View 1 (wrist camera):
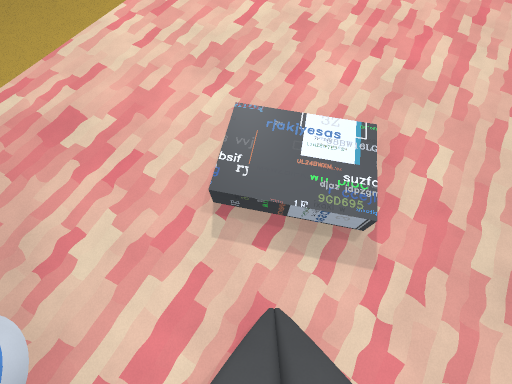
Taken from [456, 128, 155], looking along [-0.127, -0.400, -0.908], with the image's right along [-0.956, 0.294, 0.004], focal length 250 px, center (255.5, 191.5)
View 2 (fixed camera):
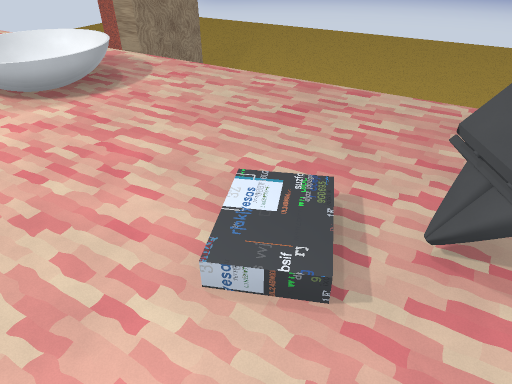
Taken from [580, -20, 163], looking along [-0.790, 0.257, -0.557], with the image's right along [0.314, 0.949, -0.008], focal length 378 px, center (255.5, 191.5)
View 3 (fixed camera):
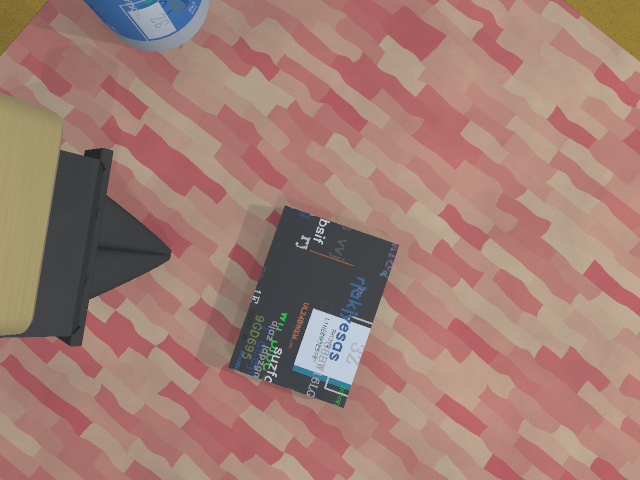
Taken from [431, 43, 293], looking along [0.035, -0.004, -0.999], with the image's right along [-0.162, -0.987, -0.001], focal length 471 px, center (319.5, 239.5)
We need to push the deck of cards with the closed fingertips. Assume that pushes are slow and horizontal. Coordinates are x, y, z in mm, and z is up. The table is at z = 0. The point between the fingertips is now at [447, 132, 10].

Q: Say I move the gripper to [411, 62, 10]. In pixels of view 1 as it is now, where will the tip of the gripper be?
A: [292, 179]

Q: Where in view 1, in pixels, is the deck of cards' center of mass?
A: [296, 162]

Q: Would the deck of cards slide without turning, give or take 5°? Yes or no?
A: Yes
